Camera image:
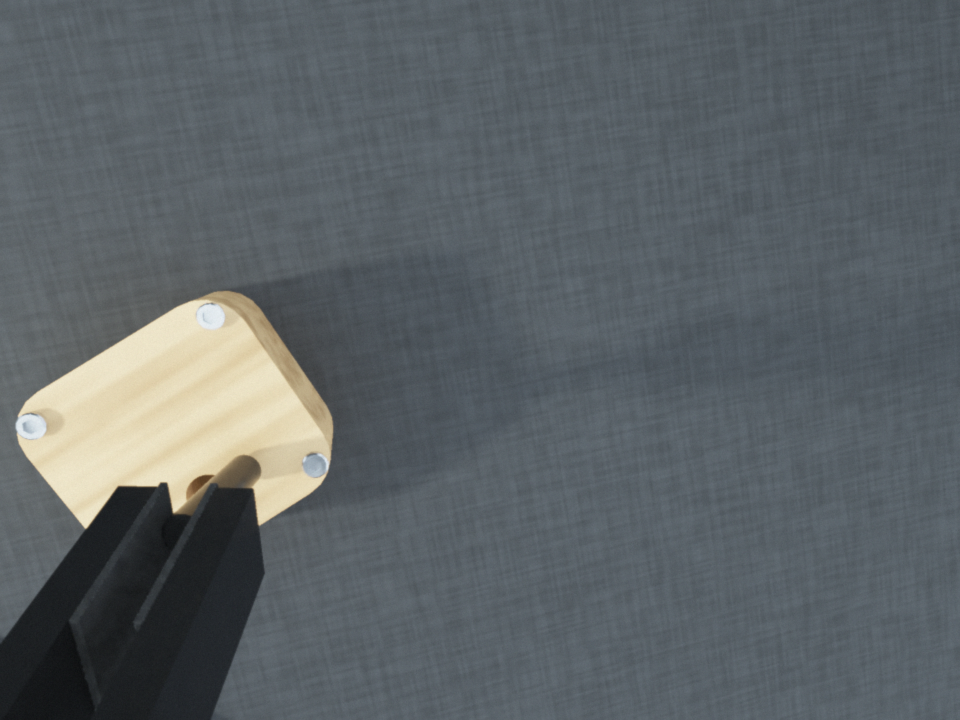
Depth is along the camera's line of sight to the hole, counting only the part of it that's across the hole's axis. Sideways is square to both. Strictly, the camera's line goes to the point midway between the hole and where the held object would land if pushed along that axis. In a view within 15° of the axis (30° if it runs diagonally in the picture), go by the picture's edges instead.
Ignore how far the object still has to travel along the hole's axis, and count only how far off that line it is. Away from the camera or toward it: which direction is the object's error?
Toward the camera.
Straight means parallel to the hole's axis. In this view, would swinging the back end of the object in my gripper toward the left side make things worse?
Yes
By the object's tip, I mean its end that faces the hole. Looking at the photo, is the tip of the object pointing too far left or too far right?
It's pointing too far right.
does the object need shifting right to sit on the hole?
no
